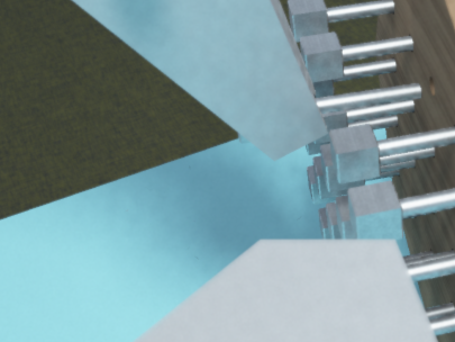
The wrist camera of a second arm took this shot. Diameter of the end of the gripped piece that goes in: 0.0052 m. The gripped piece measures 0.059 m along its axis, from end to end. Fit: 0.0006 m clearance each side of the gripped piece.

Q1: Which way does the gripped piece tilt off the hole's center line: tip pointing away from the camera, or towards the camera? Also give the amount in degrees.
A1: 2° away
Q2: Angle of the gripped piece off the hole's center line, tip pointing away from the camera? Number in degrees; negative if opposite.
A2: 2
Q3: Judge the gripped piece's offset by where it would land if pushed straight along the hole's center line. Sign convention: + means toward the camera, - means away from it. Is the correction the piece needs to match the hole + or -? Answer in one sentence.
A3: The correction is +.
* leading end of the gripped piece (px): [420, 90]
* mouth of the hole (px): [432, 85]
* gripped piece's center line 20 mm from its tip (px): [360, 99]
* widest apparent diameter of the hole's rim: 20 px
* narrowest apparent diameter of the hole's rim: 4 px
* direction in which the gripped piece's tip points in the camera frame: [0.95, -0.15, 0.26]
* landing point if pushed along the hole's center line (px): [430, 88]
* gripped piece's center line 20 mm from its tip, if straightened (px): [359, 100]
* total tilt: 3°
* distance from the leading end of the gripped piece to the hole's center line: 3.0 mm
